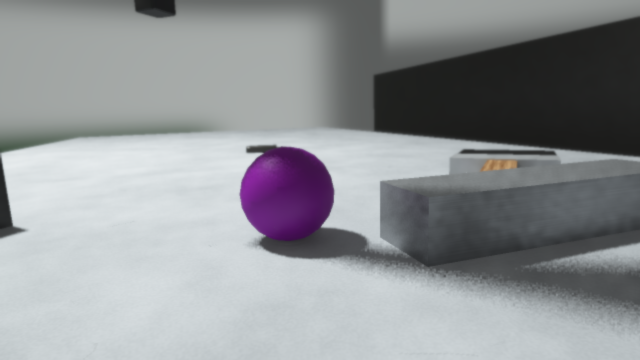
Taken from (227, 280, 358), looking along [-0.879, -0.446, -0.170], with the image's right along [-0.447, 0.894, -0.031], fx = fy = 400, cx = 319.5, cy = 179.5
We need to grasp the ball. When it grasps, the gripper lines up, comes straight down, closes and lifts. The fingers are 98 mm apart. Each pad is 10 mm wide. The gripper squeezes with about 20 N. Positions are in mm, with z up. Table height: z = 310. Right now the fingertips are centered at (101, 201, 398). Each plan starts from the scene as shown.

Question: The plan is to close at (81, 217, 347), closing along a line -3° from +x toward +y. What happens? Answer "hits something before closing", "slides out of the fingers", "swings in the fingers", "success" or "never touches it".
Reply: never touches it

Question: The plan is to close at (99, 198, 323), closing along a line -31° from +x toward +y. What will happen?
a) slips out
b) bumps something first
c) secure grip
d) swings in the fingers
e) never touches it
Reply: c

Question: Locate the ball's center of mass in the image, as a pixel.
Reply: (287, 193)
